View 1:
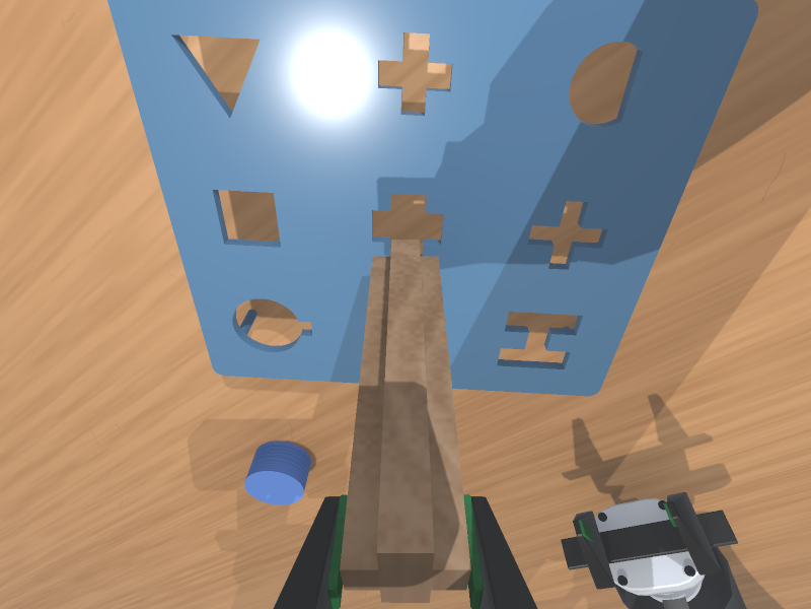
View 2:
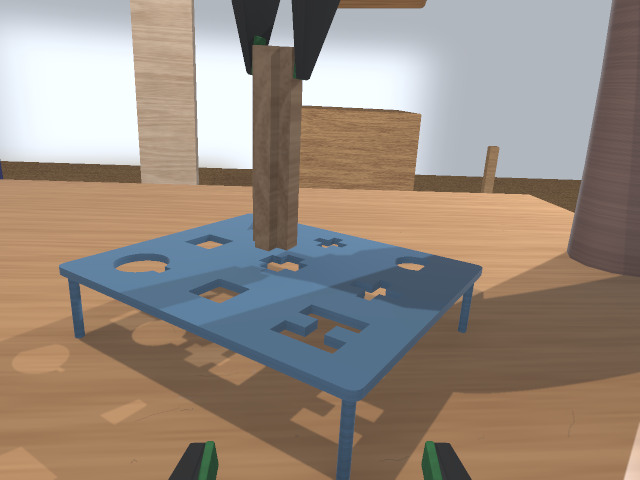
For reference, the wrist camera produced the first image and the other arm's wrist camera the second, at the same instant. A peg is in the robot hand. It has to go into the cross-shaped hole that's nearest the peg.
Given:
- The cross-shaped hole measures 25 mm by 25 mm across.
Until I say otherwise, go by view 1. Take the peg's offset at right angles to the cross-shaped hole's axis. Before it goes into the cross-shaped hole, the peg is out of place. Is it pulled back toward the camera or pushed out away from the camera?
Pushed out

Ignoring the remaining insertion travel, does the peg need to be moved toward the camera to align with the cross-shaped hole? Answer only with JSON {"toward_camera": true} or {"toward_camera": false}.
{"toward_camera": true}

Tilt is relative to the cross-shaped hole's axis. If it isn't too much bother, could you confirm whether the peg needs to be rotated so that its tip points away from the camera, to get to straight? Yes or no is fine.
Yes

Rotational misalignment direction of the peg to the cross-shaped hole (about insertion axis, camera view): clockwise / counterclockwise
counterclockwise

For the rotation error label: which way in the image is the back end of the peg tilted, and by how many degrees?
Right, 2.3°
